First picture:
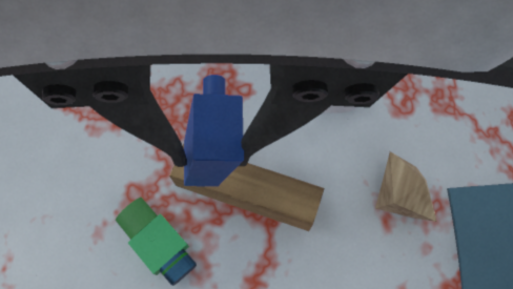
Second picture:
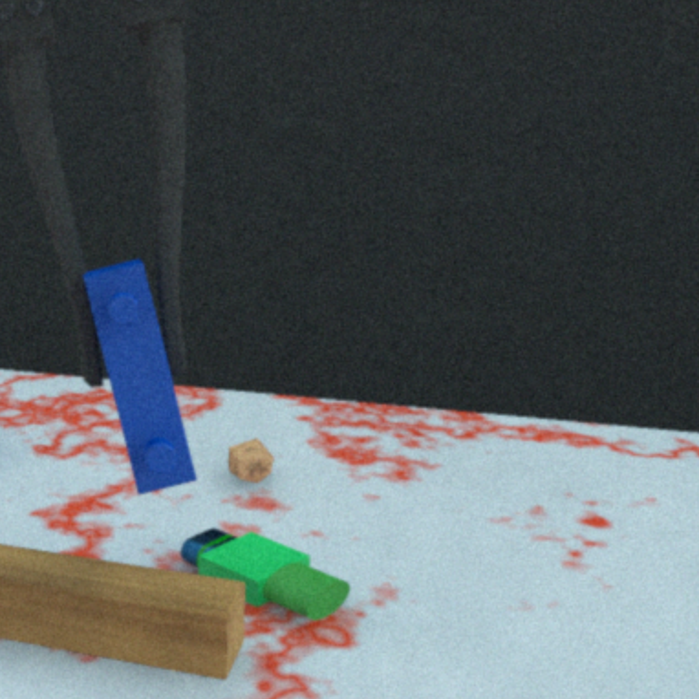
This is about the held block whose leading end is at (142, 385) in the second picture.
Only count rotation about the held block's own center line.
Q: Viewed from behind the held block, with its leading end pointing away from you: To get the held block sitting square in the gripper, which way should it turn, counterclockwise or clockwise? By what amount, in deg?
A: 7 degrees counterclockwise
